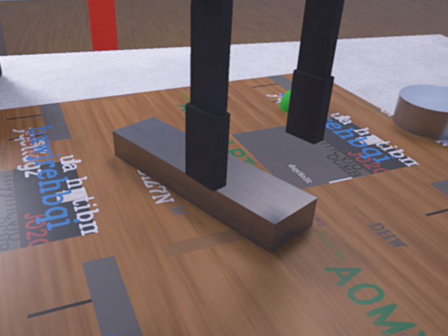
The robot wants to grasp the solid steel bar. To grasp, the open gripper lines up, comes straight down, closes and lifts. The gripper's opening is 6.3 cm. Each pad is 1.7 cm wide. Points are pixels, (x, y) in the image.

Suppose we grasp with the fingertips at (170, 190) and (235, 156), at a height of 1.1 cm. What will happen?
It's held firmly, and lifts cleanly.
